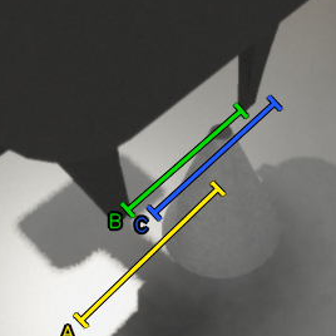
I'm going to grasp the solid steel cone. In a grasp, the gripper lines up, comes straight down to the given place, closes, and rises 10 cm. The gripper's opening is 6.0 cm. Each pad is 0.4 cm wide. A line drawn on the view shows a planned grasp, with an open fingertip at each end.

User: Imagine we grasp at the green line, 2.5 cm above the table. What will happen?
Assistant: The fingers miss it, and close on air.
